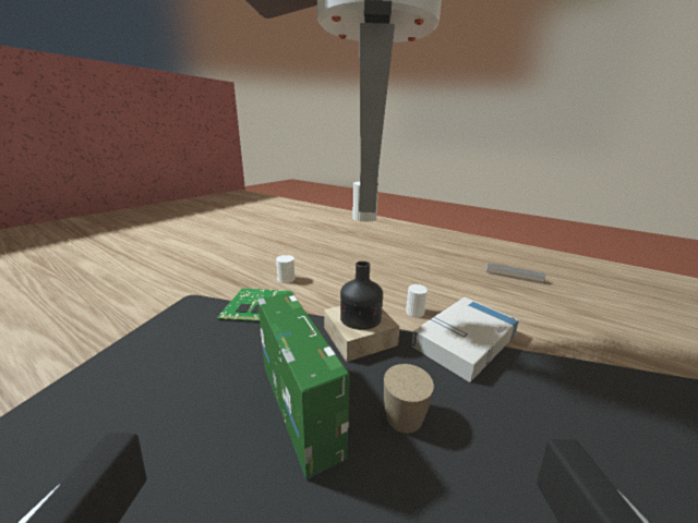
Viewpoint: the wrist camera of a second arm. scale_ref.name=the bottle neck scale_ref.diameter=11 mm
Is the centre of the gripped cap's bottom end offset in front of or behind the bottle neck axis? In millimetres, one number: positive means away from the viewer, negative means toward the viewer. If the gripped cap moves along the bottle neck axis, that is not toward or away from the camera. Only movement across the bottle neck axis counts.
4.9

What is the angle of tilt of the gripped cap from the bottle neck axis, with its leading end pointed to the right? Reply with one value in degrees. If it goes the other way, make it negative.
1
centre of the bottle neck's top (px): (363, 263)
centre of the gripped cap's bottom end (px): (364, 218)
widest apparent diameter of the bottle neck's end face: 15 px
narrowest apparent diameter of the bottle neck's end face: 6 px
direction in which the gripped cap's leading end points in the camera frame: [-0.02, 0.93, 0.37]
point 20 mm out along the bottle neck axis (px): (364, 238)

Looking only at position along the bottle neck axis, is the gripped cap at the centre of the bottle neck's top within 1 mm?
no
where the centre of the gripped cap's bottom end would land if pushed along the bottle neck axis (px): (363, 261)
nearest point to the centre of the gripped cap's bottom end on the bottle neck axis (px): (364, 220)
